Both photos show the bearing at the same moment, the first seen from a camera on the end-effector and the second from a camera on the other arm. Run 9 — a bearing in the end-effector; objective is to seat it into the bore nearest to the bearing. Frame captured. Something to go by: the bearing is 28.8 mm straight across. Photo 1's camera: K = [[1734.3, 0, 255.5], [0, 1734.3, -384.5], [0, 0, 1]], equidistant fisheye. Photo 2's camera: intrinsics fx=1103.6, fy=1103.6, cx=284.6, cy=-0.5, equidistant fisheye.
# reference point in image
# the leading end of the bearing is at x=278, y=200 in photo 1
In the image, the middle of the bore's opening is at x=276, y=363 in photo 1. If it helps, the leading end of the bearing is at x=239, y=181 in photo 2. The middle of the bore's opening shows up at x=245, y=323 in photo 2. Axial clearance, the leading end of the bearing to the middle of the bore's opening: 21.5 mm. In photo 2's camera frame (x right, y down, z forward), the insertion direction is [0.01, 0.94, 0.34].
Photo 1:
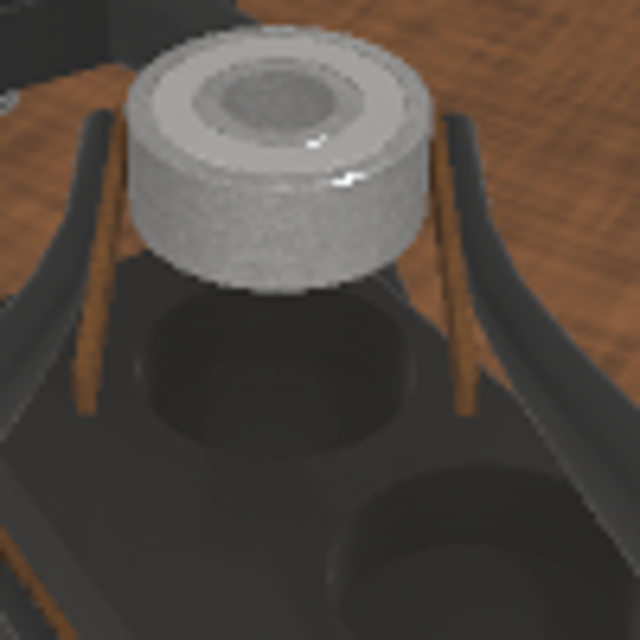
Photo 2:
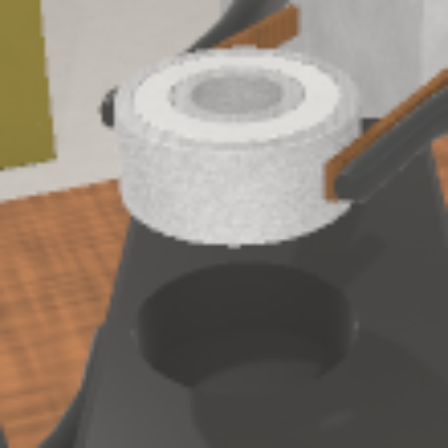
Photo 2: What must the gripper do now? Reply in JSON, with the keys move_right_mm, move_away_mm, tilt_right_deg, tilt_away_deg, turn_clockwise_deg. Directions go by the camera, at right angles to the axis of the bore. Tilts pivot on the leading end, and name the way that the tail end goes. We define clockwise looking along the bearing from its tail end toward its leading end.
{"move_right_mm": 0.0, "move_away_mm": 0.0, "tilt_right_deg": 0, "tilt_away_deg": 0, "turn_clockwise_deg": 0}

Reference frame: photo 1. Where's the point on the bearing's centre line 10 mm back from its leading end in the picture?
x=278, y=115

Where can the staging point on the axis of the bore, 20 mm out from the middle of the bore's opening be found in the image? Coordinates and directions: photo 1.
x=277, y=212

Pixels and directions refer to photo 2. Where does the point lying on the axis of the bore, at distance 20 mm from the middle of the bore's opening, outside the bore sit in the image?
x=240, y=192

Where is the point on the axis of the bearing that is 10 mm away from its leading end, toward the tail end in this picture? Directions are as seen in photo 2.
x=237, y=106

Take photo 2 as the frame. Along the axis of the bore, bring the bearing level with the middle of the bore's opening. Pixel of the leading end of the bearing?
x=245, y=323

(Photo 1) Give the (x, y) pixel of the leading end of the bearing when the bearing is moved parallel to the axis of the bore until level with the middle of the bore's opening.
x=276, y=363
